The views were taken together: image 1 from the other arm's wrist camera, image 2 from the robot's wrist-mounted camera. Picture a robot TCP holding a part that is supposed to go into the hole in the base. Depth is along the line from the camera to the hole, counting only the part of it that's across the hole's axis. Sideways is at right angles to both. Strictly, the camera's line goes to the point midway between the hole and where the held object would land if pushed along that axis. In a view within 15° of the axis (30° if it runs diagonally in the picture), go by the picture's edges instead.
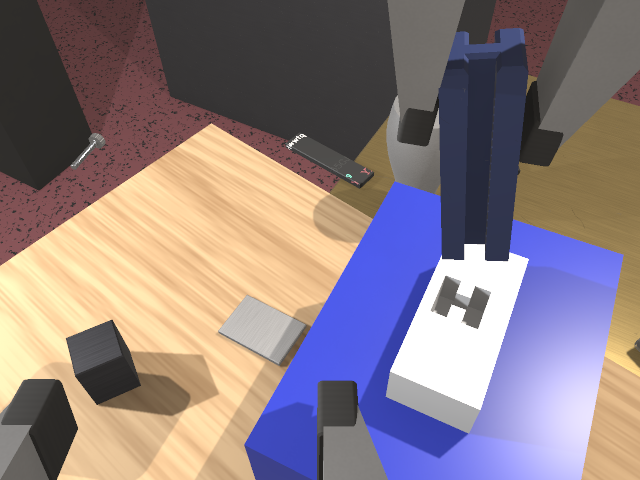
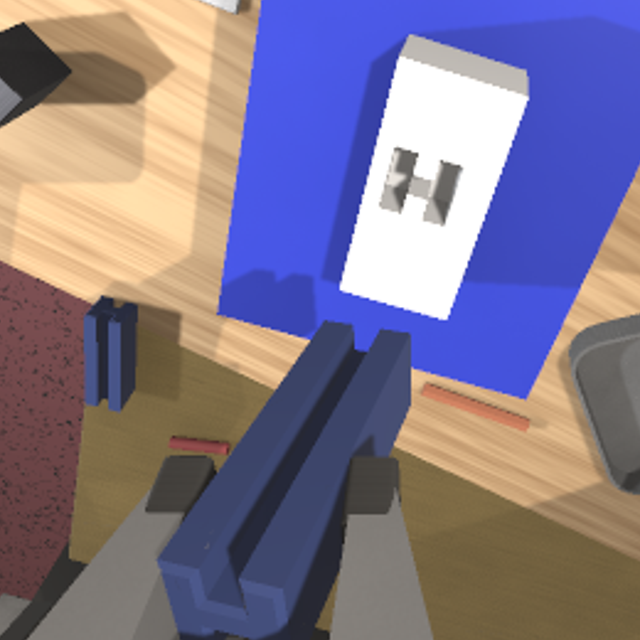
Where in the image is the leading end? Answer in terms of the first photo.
(474, 239)
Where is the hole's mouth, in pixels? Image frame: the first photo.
(461, 301)
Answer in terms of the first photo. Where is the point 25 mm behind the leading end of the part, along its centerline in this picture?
(476, 187)
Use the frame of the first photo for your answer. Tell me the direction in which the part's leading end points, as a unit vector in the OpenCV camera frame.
[0.17, 0.69, 0.70]
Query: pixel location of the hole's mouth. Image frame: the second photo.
(420, 187)
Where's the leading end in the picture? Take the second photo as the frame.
(370, 360)
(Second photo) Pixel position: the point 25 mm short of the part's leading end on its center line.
(334, 425)
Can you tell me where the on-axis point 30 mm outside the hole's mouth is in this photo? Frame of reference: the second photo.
(408, 234)
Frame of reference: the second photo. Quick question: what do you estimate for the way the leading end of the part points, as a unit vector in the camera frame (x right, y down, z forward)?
[0.24, -0.48, 0.85]
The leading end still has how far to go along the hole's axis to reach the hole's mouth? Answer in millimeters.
64.8 mm
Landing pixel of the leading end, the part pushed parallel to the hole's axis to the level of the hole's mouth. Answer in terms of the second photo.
(403, 234)
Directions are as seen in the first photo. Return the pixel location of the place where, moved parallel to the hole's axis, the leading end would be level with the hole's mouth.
(446, 331)
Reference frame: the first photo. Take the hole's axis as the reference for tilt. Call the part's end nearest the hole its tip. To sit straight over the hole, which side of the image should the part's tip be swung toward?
Left
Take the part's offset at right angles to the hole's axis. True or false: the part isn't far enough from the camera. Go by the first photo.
True
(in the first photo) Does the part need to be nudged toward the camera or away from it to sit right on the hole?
Away from it
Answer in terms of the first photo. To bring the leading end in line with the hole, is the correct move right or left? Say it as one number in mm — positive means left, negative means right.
-2.1
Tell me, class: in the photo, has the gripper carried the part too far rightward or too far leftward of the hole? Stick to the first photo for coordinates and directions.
It has carried it too far leftward.
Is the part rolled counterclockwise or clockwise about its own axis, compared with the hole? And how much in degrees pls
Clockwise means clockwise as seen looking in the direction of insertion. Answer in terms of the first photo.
16 degrees counterclockwise
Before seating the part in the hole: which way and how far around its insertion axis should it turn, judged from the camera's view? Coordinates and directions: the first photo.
clockwise 16°
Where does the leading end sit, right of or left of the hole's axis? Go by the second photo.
left
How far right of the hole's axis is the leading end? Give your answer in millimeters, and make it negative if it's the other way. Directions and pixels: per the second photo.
-1.7
